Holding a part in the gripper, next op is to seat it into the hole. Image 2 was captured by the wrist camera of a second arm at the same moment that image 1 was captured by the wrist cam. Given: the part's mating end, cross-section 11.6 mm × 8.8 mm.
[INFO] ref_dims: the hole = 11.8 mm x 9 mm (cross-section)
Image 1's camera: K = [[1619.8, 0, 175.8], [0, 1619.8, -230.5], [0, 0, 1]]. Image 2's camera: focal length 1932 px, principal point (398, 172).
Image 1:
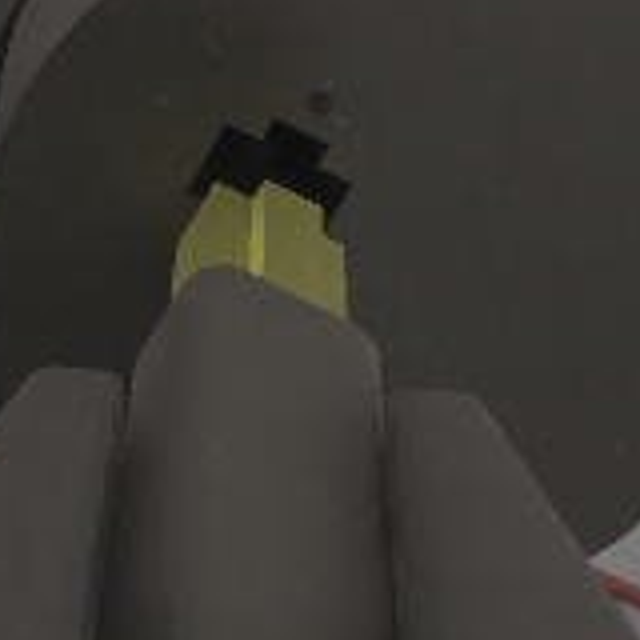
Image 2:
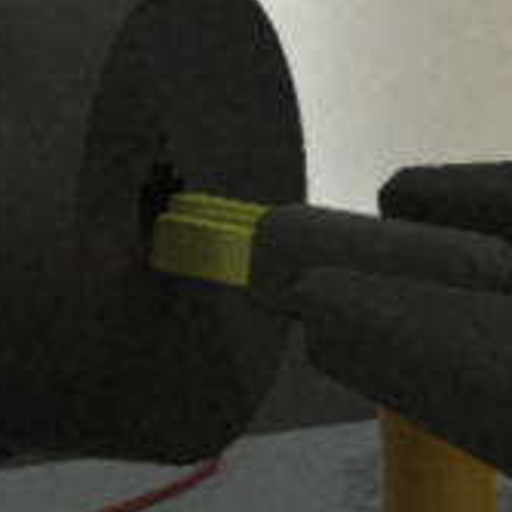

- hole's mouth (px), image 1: (269, 188)
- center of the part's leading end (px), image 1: (260, 243)
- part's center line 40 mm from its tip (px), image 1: (245, 635)
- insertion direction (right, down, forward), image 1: [-0.05, -0.22, 0.98]
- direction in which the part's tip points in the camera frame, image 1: [0.07, -0.28, 0.96]
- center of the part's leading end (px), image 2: (177, 236)
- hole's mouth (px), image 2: (162, 206)
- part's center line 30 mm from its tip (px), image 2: (382, 276)
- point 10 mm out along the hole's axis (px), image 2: (231, 209)
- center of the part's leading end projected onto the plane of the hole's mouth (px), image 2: (166, 236)
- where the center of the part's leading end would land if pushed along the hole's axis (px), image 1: (258, 233)
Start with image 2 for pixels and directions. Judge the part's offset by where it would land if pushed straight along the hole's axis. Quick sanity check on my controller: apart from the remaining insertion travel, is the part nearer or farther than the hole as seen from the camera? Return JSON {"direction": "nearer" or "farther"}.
{"direction": "farther"}
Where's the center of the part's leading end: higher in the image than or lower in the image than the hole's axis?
lower
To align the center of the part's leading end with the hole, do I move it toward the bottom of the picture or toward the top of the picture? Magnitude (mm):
up, 3.8 mm
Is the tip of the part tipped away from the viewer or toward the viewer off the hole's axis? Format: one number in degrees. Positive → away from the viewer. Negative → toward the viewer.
+3
